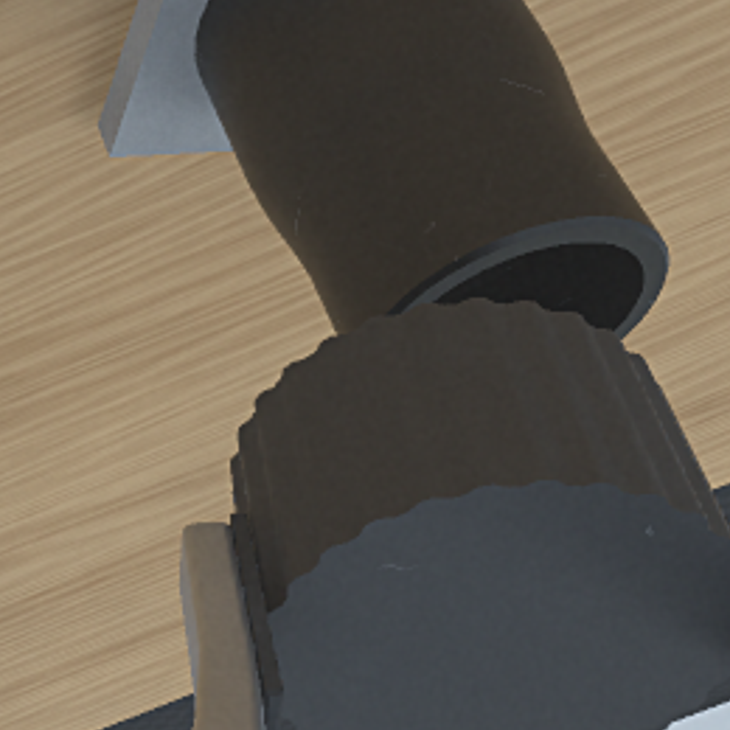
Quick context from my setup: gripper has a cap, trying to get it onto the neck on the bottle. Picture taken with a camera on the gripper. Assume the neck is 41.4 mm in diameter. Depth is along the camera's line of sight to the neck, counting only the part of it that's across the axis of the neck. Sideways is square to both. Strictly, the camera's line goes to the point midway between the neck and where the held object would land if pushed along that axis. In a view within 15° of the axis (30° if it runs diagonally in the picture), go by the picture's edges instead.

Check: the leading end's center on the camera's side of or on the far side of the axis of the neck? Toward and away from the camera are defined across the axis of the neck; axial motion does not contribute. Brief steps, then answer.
Leading end at [445, 459], neck at [515, 328]
Gap along the axis ≈ 17.9 mm
Pushed straight on, it lands at [382, 329]
Its miss has a component of 54.8 px towards the camera
Scale that way ≈ 3.84 px/mm
Offset = 54.8 / 3.84 = 14.3 mm
Answer: camera's side

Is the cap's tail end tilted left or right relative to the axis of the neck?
left

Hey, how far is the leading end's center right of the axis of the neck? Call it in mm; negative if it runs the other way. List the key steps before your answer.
Leading end at [445, 459], neck at [515, 328]
Gap along the axis ≈ 17.9 mm
Pushed straight on, it lands at [382, 329]
Its miss has a component of 119.1 px left
Scale that way ≈ 8.27 px/mm
Offset = 119.1 / 8.27 = 14.4 mm
Answer: -14.4

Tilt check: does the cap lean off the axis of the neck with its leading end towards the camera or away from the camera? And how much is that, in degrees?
18° away

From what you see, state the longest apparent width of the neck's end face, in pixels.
323

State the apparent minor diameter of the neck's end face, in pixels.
145

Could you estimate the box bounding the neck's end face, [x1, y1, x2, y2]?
[366, 226, 665, 416]

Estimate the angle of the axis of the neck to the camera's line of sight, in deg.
64

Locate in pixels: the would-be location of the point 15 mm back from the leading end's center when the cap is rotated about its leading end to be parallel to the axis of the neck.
[505, 582]
